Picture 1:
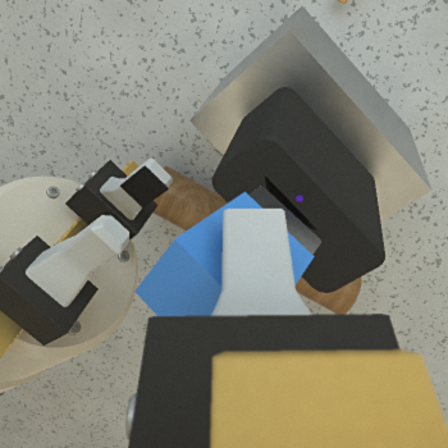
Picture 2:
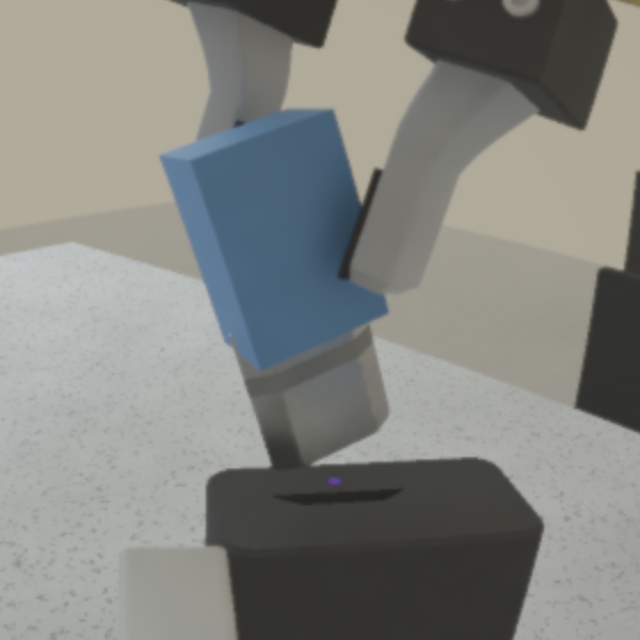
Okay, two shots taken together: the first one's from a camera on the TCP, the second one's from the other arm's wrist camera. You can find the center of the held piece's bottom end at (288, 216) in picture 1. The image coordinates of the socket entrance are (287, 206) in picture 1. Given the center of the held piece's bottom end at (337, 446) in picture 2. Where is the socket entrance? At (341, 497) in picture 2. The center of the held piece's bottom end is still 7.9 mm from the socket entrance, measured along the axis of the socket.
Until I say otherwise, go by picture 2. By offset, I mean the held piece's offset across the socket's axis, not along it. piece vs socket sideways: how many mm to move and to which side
1.4 mm, right

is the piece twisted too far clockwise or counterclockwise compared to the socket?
counterclockwise

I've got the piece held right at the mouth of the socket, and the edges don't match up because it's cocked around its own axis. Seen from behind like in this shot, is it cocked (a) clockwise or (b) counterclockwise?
b

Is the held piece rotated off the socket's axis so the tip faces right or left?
right

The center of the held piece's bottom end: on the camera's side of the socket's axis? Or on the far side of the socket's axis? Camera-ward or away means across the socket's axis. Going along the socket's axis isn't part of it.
far side

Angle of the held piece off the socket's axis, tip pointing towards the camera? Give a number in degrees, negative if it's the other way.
-6

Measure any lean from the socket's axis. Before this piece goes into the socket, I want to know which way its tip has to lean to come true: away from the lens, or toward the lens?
Toward the lens
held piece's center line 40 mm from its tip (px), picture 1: (221, 283)
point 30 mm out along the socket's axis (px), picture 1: (273, 277)
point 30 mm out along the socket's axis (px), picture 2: (357, 312)
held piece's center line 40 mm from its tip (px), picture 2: (265, 198)
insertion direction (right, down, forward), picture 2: [0.02, 0.90, 0.43]
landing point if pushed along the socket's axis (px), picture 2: (333, 490)
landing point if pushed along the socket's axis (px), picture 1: (291, 200)
